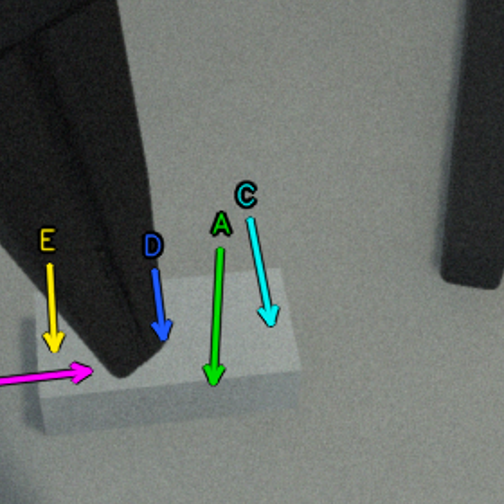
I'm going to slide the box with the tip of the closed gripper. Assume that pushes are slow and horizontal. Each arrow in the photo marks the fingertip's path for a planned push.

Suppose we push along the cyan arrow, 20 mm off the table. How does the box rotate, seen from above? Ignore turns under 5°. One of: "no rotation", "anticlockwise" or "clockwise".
clockwise
